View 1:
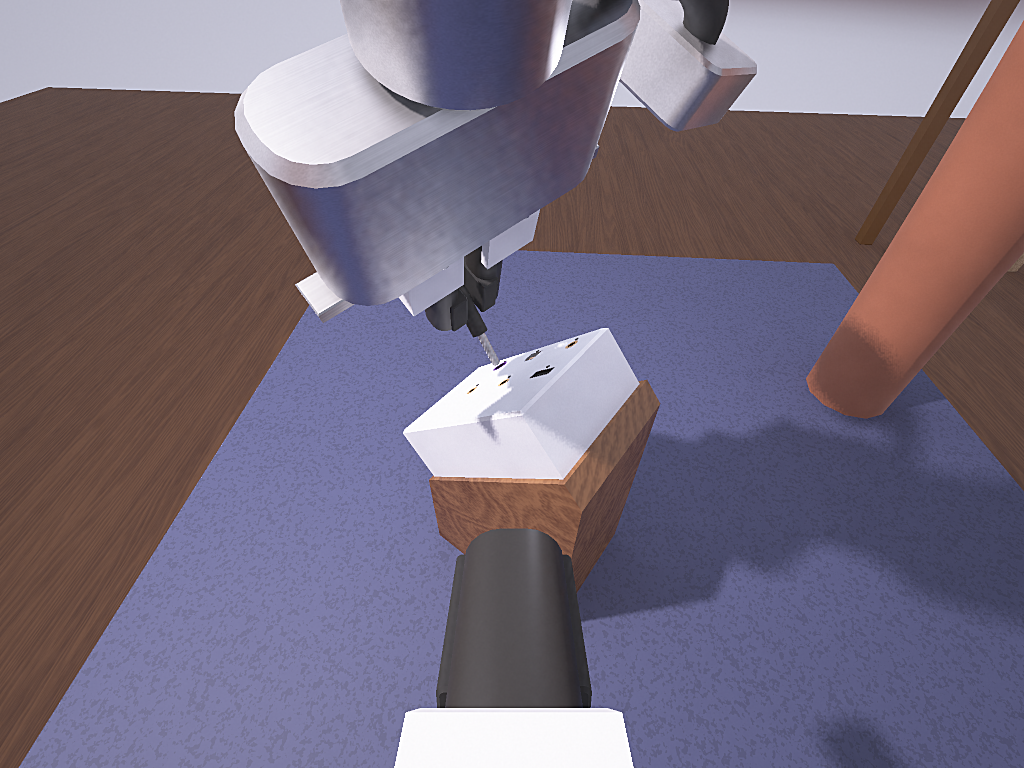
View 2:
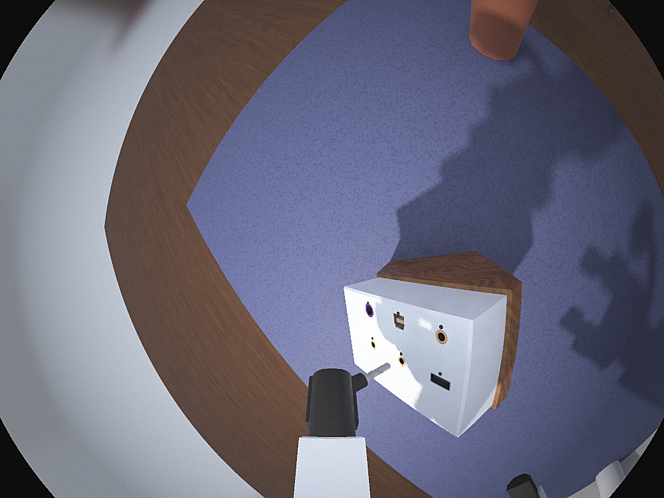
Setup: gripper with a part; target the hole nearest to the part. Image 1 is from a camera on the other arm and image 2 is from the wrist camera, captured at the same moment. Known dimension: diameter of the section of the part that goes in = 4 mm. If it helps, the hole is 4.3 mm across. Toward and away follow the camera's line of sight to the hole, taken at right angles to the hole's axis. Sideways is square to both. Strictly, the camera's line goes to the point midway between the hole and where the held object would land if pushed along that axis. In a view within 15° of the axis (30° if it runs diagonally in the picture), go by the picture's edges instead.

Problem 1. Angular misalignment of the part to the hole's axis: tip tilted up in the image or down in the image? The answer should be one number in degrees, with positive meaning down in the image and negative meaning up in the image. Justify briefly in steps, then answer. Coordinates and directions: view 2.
Tip at (388,365)
20 mm back along its center line: (359,381)
If it were straight, that would be at (356,379)
The difference has a component of 2.9 px down in the image
At about 1.9 px/mm, that's 2.9 / 1.9 = 1.5 mm
Its back end leans asin(1.5 / 20) = 4° that way, so its tip points up in the image
Answer: -4

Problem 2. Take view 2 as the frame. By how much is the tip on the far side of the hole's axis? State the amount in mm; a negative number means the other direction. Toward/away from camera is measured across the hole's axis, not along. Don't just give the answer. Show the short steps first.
View 2: tip at (388,365), hole at (401,361)
View 1: tip at (496,364), hole at (503,382)
Let g be the gap along the axis, d the offset away from view 2's camera, and s the offset downward in view 2
s ≈ -1.1 mm
In view 2 it looks 7.1 mm out along the axis: 0.86 g + 0.52 d = 7.1
In view 1 it looks 2.1 mm across the axis (right is positive): -0.96 d - 0.28 s = 2.1
Solving: g = 9.4 mm, d = -1.9 mm
Answer: -1.9

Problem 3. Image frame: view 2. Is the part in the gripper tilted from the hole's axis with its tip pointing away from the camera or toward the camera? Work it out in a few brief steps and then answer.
If it were straight, the part would be seen about 62° from end-on
It's seen about 56° from end-on
Its back end leans 62 - 56 = 6° toward the camera, so its tip points away from the camera
Answer: away
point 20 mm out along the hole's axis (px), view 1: (482,349)
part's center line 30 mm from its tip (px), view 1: (468,311)
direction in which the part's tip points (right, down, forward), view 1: [0.44, 0.84, 0.33]
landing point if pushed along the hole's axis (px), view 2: (402,358)
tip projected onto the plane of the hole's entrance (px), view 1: (506,380)
